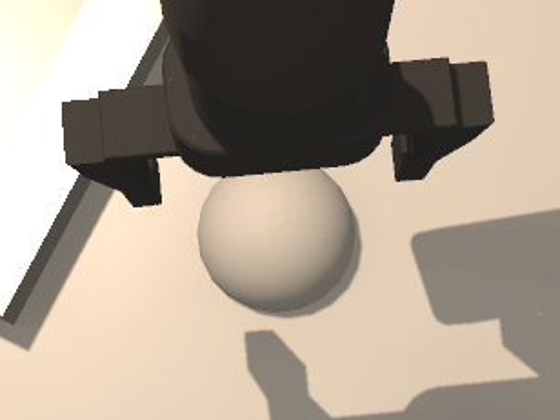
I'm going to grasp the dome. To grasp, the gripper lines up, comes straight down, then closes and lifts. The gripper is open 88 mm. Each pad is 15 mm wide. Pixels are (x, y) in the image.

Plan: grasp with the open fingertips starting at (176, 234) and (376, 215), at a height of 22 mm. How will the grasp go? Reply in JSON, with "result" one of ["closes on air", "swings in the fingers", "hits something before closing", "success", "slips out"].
{"result": "slips out"}
